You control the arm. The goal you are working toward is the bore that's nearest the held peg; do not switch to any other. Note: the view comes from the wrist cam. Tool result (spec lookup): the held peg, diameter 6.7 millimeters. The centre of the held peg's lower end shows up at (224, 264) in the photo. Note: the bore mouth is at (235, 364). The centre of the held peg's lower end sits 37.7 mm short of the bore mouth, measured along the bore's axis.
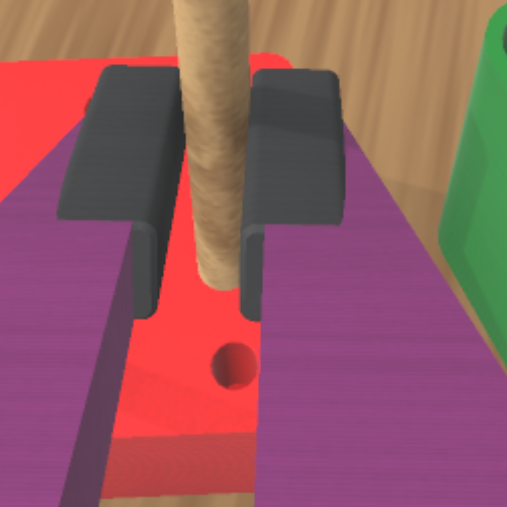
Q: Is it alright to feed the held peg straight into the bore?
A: Yes. It's lined up and straight, so slide it straight in.
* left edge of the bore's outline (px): (212, 368)
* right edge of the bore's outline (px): (258, 361)
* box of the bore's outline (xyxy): [212, 341, 258, 388]
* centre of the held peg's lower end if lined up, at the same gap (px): (224, 265)
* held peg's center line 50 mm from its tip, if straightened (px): (201, 48)
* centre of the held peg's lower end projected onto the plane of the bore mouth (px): (235, 364)
